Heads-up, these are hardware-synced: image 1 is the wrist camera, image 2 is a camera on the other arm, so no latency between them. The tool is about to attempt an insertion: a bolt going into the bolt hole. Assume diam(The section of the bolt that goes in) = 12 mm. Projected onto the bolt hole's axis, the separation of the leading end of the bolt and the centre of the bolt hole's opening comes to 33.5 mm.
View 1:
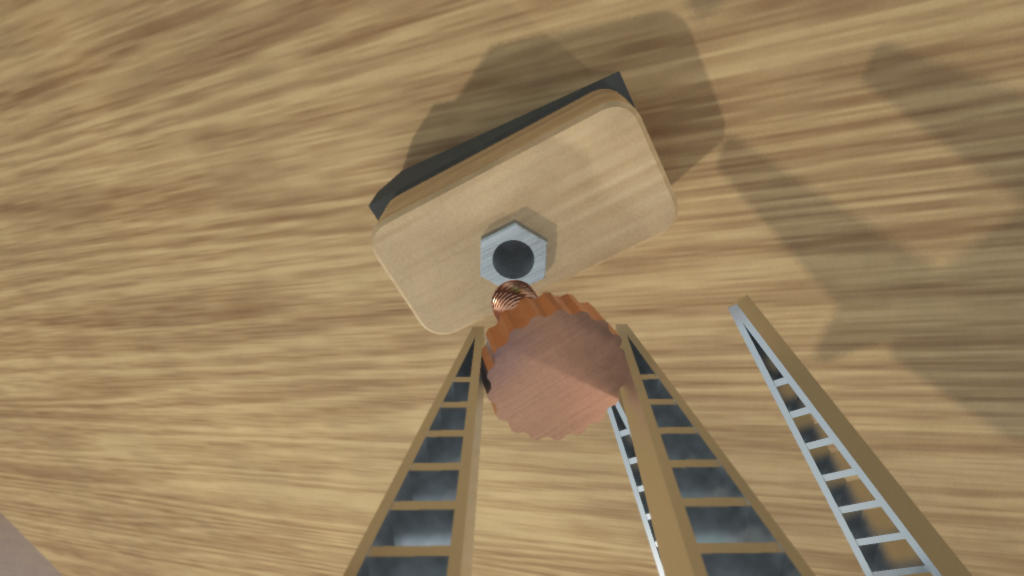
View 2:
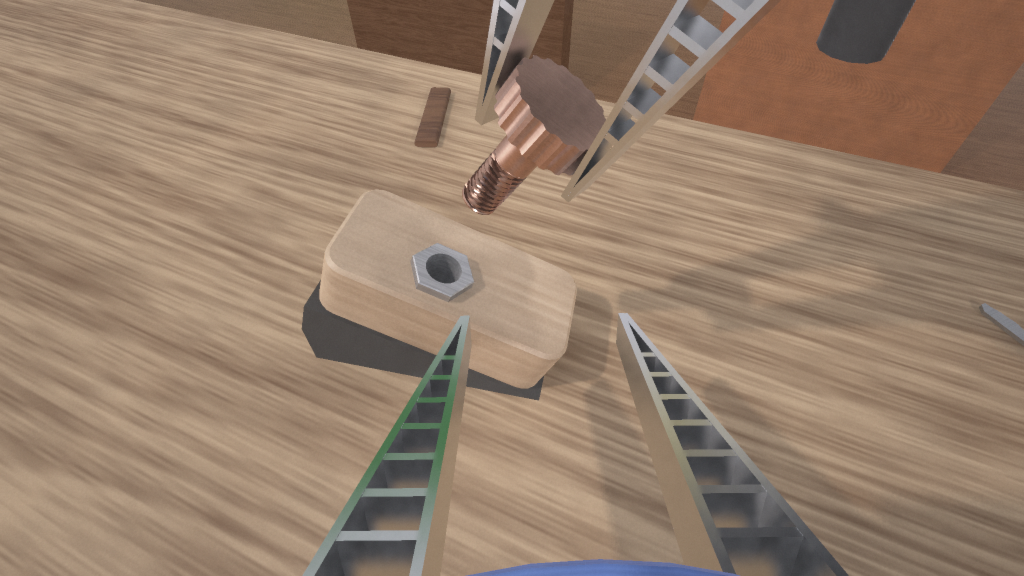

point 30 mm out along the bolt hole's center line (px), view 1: (513, 303)

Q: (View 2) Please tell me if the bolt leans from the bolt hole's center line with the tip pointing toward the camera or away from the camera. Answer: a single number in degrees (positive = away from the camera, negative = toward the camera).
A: 2
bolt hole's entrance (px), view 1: (513, 259)

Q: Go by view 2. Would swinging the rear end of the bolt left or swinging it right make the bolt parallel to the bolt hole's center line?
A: left

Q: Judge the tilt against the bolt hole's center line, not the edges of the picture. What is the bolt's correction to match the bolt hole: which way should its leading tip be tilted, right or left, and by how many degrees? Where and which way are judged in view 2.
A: Right, 13 degrees
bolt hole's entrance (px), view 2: (444, 268)
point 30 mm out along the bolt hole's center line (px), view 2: (469, 210)
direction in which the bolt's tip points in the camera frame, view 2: [-0.55, 0.43, 0.72]
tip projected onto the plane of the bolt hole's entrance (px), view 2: (448, 265)
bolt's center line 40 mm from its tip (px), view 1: (556, 372)
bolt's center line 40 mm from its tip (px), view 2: (559, 108)

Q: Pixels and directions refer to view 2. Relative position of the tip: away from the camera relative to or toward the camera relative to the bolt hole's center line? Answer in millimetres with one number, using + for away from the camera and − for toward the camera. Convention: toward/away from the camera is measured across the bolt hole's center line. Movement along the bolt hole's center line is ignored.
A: 2

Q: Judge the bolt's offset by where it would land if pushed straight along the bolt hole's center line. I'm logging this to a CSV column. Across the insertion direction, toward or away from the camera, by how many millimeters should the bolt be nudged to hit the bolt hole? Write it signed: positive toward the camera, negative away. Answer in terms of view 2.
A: 2
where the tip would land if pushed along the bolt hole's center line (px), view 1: (513, 252)
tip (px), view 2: (478, 199)
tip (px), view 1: (513, 300)
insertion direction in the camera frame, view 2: [-0.36, 0.56, 0.75]

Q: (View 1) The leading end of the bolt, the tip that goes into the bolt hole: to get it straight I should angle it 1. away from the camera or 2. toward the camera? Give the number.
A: 2

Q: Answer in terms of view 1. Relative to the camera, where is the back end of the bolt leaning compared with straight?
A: Toward the camera
